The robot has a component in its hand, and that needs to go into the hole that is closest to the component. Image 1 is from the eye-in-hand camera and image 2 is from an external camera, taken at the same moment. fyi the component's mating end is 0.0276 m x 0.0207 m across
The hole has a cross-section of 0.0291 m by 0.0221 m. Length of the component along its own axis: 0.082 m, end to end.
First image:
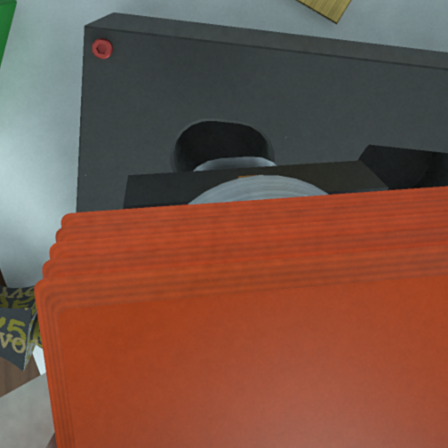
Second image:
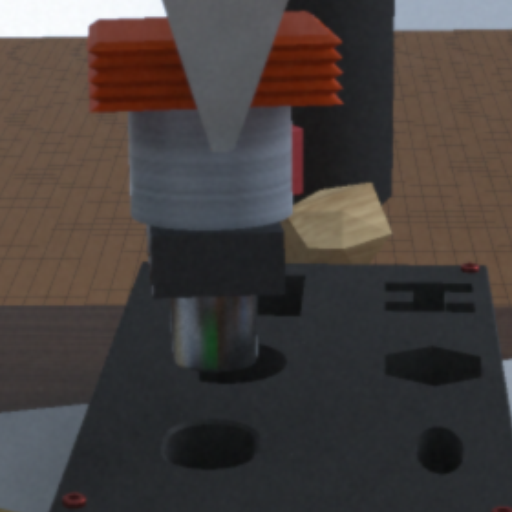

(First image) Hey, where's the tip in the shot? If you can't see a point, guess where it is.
[235, 193]
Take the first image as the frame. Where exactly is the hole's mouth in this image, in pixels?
[222, 158]
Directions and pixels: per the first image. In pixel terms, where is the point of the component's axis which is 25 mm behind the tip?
[250, 241]
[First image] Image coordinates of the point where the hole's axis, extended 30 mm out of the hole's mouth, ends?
[224, 201]
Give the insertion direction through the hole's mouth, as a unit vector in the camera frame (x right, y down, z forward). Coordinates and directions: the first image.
[-0.02, -0.28, 0.96]
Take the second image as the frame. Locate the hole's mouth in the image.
[210, 443]
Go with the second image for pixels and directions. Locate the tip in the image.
[214, 356]
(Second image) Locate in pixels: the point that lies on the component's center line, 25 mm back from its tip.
[212, 257]
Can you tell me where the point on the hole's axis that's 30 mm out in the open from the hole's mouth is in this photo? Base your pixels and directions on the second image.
[208, 330]
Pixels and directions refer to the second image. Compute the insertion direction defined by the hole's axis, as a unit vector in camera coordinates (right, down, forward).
[0.04, 0.96, 0.29]
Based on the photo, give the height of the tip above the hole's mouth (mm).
21.8
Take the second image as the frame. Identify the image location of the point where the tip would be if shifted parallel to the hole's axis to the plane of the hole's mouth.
[216, 438]
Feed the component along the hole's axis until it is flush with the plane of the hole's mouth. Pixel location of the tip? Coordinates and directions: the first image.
[232, 163]
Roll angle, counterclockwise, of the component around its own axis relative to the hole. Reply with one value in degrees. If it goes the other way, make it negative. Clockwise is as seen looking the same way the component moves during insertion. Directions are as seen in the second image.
8
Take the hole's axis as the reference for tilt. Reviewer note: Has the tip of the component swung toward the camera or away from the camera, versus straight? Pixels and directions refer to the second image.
The tip has swung 5° toward the camera.
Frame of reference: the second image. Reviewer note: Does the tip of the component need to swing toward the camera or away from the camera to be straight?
The tip needs to swing 5° away from the camera.
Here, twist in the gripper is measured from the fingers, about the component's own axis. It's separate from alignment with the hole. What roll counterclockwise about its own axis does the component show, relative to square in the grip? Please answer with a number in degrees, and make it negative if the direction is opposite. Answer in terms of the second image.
-2
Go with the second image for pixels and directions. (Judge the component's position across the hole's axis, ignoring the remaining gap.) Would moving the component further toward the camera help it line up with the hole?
Yes
